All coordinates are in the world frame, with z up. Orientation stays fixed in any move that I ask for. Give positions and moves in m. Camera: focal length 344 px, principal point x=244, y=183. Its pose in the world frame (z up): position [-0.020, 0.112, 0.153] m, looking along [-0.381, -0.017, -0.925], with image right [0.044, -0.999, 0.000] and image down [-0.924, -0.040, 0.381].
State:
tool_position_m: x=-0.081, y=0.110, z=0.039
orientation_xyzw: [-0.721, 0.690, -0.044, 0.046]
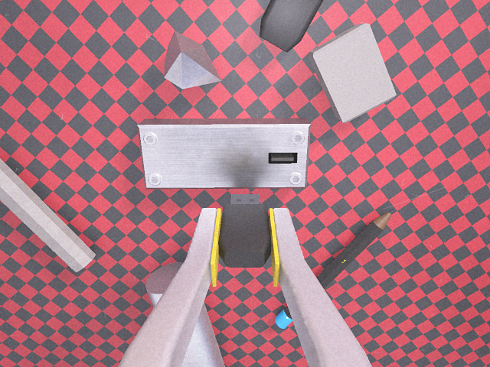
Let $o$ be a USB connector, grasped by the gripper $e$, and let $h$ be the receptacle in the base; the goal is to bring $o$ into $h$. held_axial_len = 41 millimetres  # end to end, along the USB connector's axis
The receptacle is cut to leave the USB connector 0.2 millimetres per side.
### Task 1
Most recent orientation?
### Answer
[-0.721, 0.690, -0.044, 0.046]
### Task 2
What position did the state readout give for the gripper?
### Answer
x=-0.081, y=0.110, z=0.039
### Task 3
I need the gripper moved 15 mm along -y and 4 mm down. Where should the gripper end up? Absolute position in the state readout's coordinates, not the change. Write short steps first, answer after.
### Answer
Now at x=-0.081, y=0.110, z=0.039
Move by x=0.000, y=-0.015, z=-0.004
x: -0.081 + 0.000 = -0.081
y: 0.110 - 0.015 = 0.095
z: 0.039 - 0.004 = 0.035
=> x=-0.081, y=0.095, z=0.035
